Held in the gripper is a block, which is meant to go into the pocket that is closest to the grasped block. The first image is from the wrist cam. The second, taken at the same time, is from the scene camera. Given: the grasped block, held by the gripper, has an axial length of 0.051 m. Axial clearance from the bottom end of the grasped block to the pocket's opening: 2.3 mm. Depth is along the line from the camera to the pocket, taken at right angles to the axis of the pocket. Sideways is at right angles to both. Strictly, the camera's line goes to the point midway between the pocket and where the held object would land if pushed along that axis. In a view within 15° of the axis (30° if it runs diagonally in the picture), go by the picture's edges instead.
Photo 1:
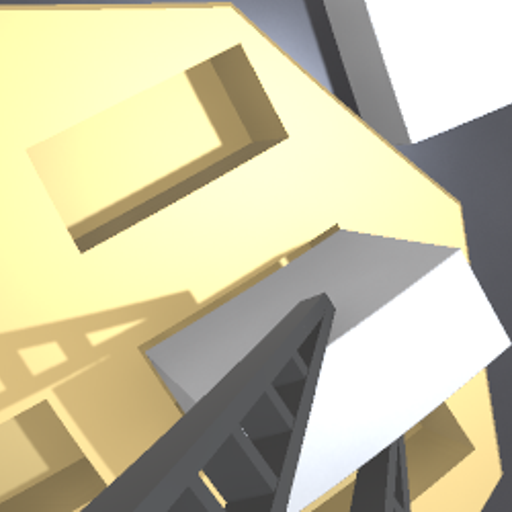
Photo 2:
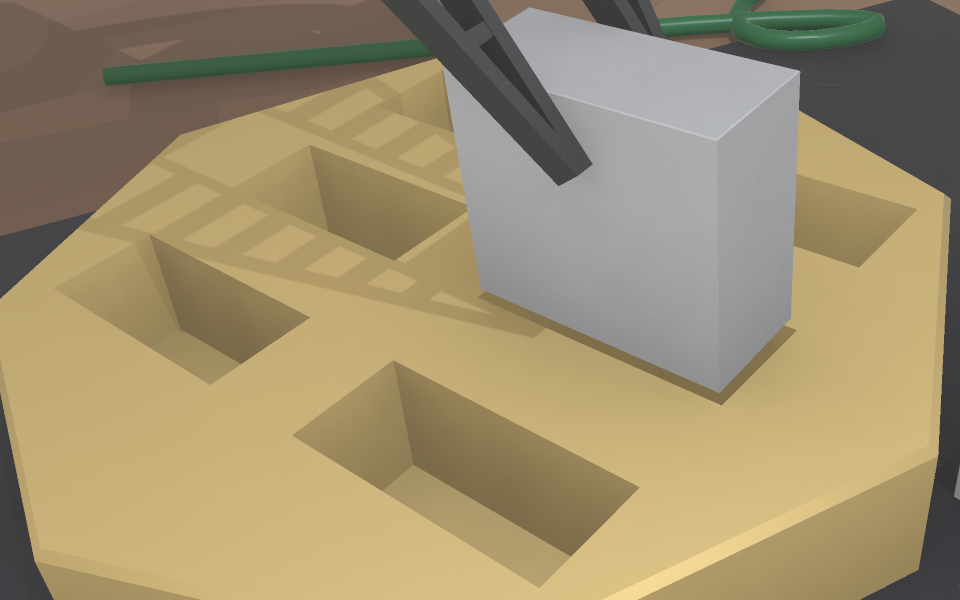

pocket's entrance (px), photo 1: (268, 329)
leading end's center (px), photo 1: (271, 331)
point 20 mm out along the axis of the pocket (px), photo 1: (300, 343)
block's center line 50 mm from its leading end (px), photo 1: (374, 382)
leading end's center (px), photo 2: (628, 303)
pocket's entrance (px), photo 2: (630, 313)
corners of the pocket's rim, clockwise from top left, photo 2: (477, 297), (556, 238), (796, 330), (721, 405)
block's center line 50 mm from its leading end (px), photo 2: (612, 72)
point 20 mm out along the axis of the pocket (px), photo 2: (626, 227)
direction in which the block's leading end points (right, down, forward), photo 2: [0.14, 0.78, 0.61]
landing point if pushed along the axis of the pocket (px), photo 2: (629, 313)
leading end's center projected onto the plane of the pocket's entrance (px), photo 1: (268, 330)
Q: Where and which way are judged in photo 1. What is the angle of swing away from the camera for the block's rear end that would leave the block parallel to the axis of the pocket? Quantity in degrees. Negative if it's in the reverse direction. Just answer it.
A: -2
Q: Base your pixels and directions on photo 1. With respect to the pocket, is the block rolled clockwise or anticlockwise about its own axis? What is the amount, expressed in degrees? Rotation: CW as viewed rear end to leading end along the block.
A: 0°
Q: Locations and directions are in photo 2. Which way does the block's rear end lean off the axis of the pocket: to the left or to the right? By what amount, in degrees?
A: left, 1°
